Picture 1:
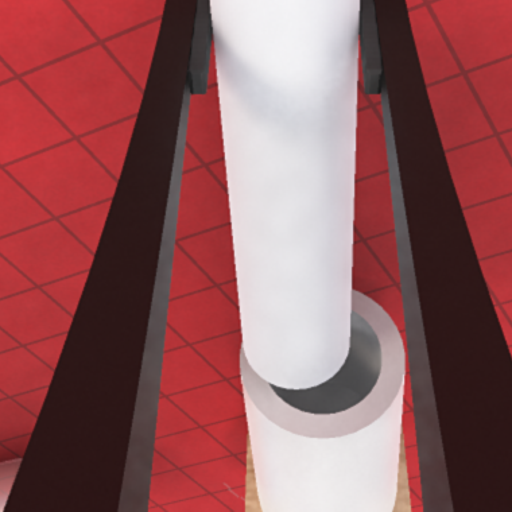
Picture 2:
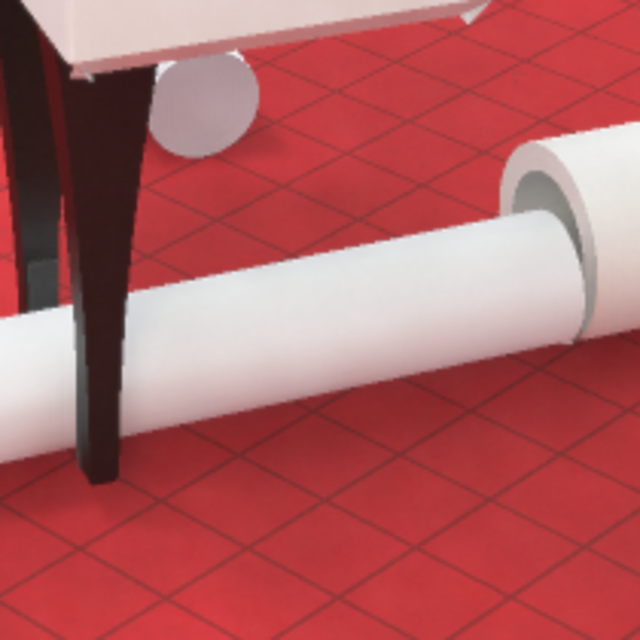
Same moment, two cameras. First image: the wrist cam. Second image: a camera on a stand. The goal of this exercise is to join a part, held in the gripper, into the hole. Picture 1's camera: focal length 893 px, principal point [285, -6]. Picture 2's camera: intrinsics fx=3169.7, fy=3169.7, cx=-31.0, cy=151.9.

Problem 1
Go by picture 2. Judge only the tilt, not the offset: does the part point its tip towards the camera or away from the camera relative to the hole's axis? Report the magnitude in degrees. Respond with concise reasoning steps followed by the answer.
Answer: If it were straight, the part would be seen about 64° from end-on
It's seen about 65° from end-on
Its tail end leans 65 - 64 = 1° away from the camera, so its tip points towards the camera
Answer: towards, 1°
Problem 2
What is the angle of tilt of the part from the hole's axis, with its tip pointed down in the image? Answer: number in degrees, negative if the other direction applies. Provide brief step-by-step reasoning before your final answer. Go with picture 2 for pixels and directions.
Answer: Tip at [552, 275]
50 mm back along its center line: [244, 340]
If it were straight, that would be at [246, 337]
The difference has a component of 2.1 px down in the image
At about 6.86 px/mm, that's 2.1 / 6.86 = 0.3 mm
Its tail end leans asin(0.3 / 50) = 0° that way
Answer: 0
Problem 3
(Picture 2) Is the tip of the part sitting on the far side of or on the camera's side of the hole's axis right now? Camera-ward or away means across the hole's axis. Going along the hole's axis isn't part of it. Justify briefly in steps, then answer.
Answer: Picture 2: tip at [552, 275], hole at [546, 242]
Picture 1: tip at [296, 338], hole at [322, 355]
Let g be the gap along the axis, d the offset away from picture 2's camera, and s the offset downward in picture 2
s ≈ 5.0 mm
In picture 2 it looks 0.1 mm out along the axis: 0.9 g + 0.44 d = 0.1
In picture 1 it looks -4.7 mm across the axis (right is positive): 0.84 d - 0.55 s = -4.7
Solving: g = 1.2 mm, d = -2.3 mm
Answer: camera's side
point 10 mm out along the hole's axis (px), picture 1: [320, 325]
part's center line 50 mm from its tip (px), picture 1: [290, 154]
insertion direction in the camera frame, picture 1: [0.05, 0.79, 0.61]
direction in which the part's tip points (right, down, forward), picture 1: [0.03, 0.80, 0.60]
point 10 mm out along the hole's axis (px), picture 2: [487, 254]
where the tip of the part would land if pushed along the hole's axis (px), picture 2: [560, 273]
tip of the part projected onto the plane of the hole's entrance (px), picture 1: [296, 342]
